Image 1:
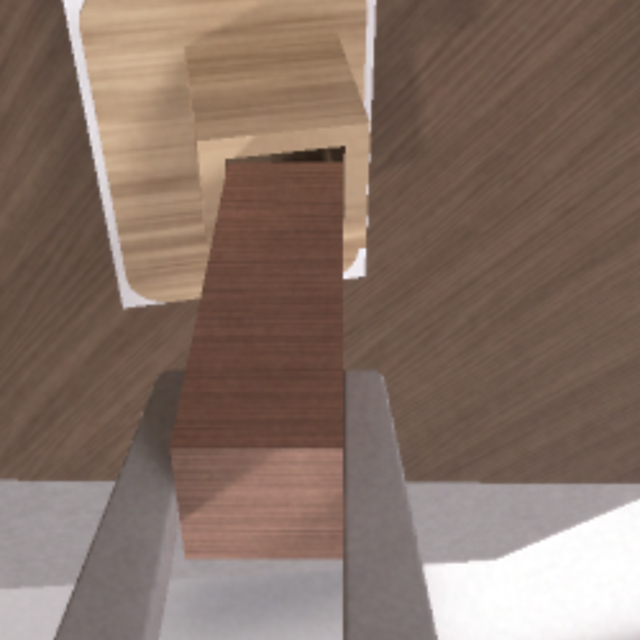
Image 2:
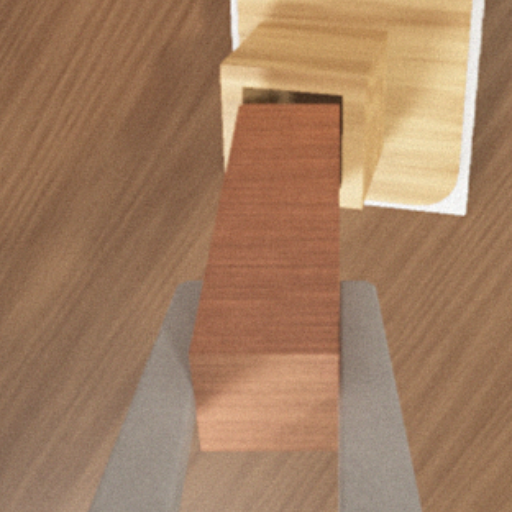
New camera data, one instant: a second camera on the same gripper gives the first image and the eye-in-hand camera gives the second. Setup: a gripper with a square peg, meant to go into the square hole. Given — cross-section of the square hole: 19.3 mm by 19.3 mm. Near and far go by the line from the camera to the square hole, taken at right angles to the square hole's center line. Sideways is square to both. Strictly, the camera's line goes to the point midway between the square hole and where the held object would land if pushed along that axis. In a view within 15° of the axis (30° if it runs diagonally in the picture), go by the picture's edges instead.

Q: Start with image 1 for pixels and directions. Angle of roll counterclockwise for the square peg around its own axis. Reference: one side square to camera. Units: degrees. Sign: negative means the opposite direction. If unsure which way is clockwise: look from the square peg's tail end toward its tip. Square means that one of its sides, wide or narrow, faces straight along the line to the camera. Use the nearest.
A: 6
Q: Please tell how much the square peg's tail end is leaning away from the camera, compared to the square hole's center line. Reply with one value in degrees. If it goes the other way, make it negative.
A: -10
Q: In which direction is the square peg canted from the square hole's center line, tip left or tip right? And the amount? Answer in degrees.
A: 10 degrees right
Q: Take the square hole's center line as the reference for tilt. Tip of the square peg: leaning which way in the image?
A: Right
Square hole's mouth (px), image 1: (286, 198)
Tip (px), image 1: (287, 211)
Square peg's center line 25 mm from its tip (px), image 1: (278, 309)
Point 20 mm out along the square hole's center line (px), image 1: (306, 284)
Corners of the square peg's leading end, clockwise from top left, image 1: (227, 163), (342, 163), (342, 256), (234, 256)
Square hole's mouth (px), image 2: (292, 138)
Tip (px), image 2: (290, 145)
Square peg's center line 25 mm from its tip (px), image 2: (282, 232)
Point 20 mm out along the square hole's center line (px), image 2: (263, 186)
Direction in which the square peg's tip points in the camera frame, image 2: [0.00, -0.52, 0.85]
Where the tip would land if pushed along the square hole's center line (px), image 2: (294, 138)
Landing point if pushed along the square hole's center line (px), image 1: (284, 198)
